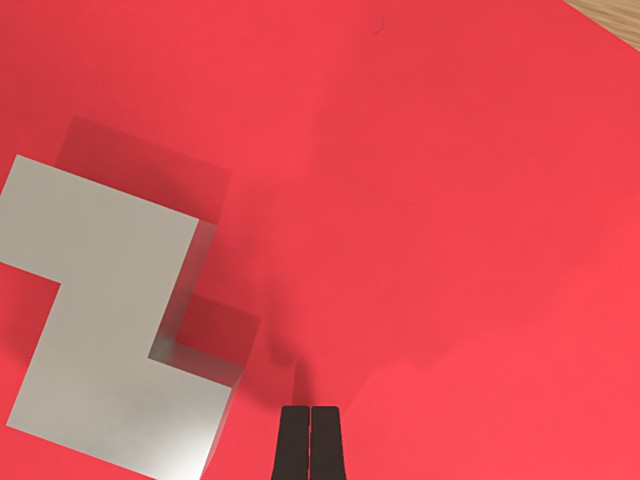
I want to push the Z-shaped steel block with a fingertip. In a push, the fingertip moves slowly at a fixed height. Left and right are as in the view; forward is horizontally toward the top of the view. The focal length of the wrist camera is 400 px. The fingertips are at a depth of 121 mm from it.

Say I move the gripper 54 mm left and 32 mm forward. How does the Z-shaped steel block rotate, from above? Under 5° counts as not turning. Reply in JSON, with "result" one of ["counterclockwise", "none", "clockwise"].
{"result": "none"}

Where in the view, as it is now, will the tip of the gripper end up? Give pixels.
(133, 319)

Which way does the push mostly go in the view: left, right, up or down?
left

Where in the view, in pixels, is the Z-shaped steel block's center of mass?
(122, 315)

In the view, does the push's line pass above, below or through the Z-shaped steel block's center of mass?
Through it

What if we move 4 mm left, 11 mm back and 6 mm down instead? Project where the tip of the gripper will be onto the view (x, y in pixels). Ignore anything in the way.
(298, 452)

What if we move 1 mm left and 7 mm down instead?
(307, 415)

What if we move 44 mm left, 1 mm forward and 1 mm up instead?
(162, 423)

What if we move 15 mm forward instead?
(310, 377)
